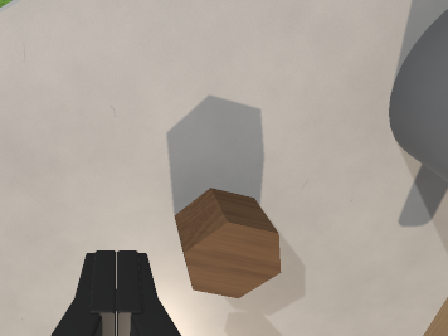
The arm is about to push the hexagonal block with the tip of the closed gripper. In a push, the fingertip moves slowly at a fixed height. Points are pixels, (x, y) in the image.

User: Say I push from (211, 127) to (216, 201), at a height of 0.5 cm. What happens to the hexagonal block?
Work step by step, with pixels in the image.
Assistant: In the image, it goes mostly down.
The center of mass is at (224, 242). Projected to the push's height, it's at (218, 229).
The push's line passes through the center of mass.
Pushing down, through the center of mass, slides it with almost no turn.
Answer: It slides along with almost no turn.
